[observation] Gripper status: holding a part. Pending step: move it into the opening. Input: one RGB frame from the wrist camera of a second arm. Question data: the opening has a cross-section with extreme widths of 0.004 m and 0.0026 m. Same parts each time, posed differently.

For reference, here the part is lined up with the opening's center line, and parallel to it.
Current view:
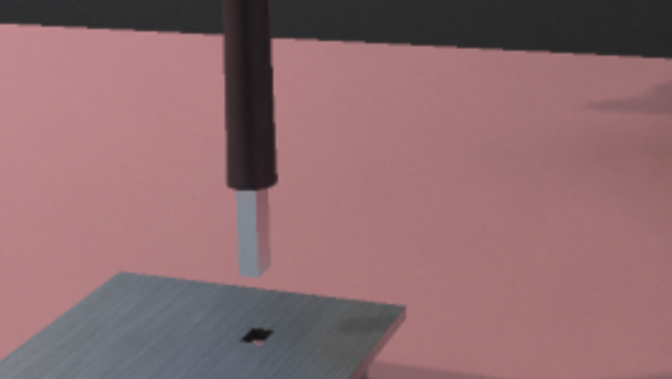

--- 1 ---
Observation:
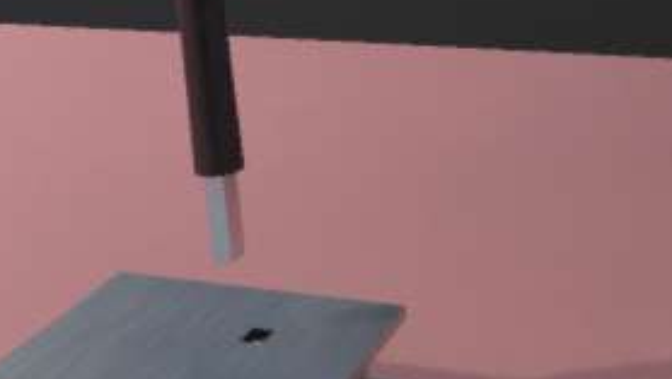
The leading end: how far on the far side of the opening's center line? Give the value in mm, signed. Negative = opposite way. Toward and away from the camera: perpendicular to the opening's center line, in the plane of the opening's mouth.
+2.3
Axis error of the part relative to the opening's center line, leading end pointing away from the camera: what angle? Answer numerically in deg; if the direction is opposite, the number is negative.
-2

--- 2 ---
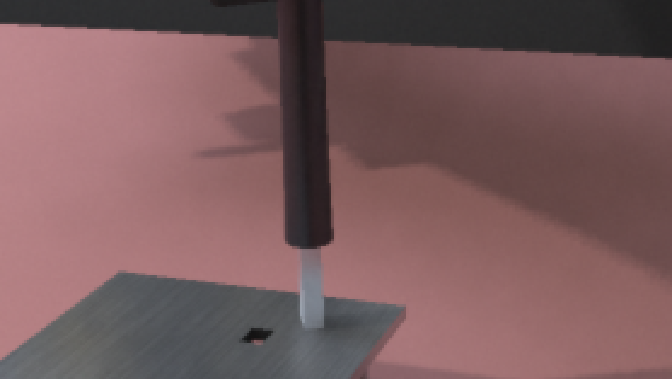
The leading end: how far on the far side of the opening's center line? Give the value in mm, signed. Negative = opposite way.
+2.9
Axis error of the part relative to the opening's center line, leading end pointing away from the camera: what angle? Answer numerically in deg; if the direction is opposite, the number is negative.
0

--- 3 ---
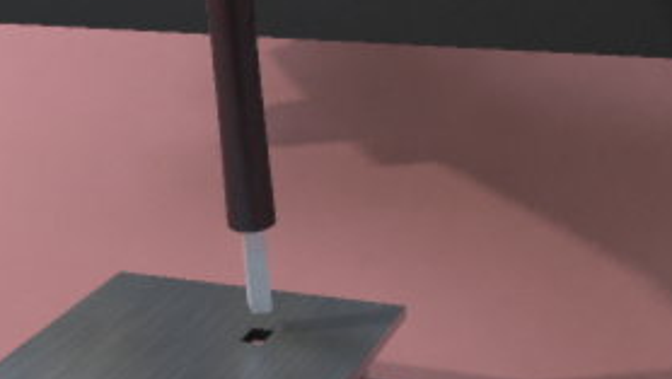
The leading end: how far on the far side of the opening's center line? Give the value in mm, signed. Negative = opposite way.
+1.9
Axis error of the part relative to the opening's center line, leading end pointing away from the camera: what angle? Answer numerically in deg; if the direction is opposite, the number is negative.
+2

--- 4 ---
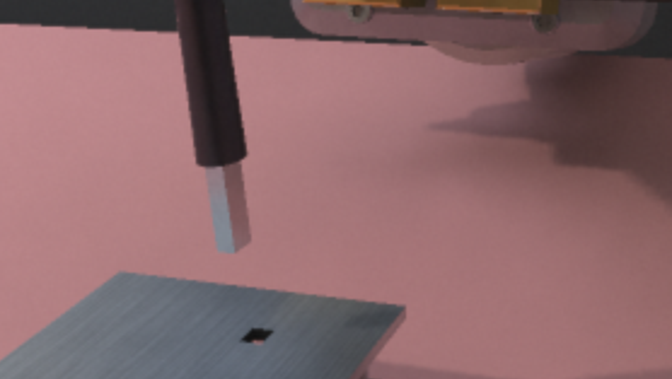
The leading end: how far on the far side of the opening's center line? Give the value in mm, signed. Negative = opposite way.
+1.0
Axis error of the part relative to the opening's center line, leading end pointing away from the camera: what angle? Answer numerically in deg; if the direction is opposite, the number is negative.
+1

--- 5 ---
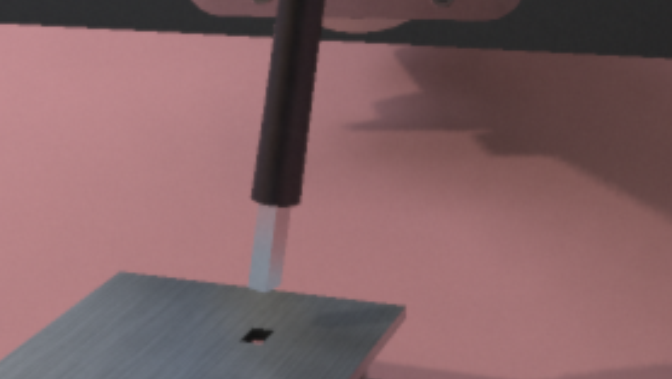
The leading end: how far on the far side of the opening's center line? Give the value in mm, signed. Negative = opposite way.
+2.6
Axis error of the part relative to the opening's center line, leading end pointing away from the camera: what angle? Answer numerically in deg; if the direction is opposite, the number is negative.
-3

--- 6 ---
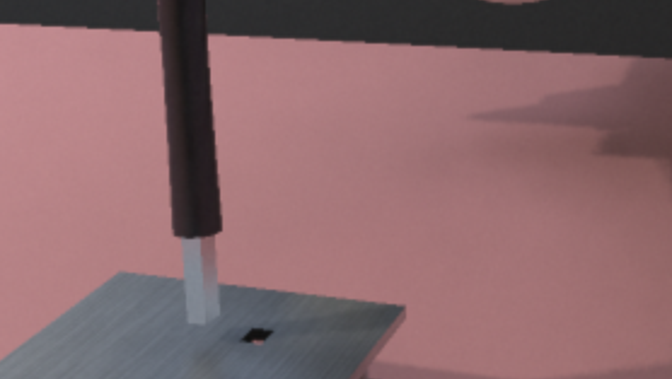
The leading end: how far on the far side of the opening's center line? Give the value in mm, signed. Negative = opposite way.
-0.1
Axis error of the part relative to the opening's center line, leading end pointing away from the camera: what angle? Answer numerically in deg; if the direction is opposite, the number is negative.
-4

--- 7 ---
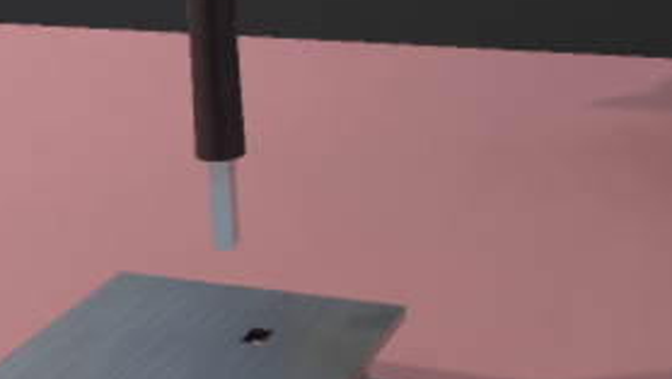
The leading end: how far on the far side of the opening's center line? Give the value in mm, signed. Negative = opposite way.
+0.1
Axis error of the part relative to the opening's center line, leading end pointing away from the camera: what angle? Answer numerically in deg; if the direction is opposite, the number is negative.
0
